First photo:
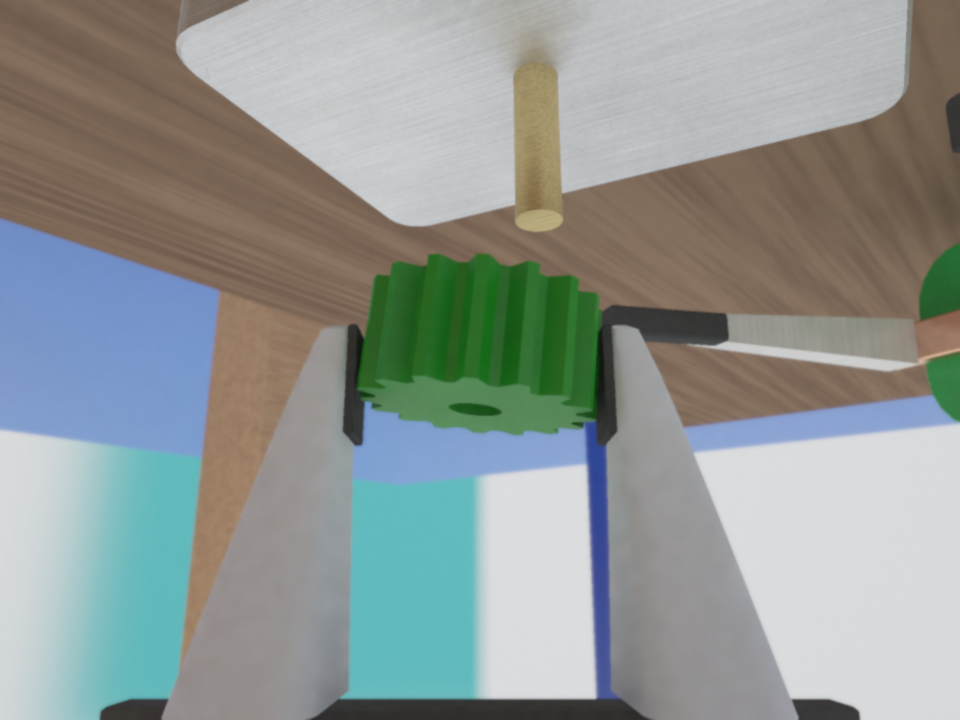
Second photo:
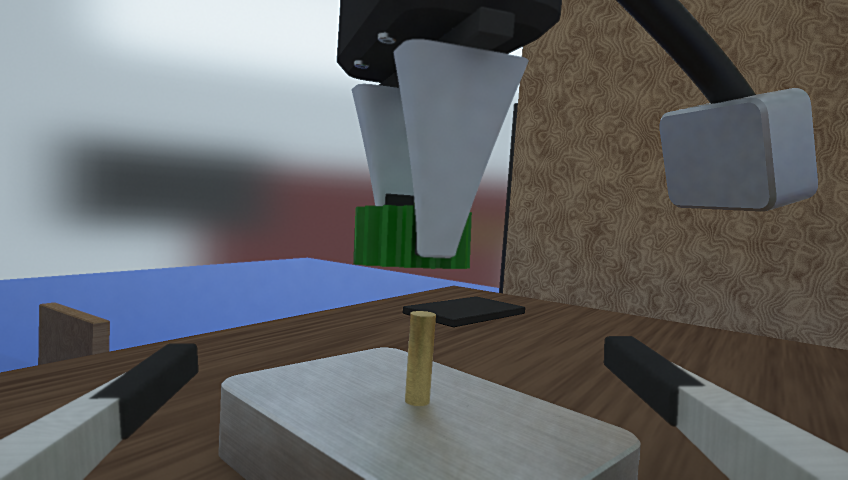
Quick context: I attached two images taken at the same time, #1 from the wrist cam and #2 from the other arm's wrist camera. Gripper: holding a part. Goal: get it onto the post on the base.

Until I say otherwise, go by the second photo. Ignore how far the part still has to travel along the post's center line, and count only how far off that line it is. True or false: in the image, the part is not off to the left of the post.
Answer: False

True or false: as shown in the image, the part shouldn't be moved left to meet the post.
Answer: True

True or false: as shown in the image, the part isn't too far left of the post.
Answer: False

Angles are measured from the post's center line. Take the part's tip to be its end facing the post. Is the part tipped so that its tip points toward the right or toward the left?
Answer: Its tip points toward the right.

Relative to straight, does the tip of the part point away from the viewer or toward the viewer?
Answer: toward

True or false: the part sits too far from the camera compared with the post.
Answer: True

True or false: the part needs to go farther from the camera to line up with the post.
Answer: False

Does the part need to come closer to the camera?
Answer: Yes.
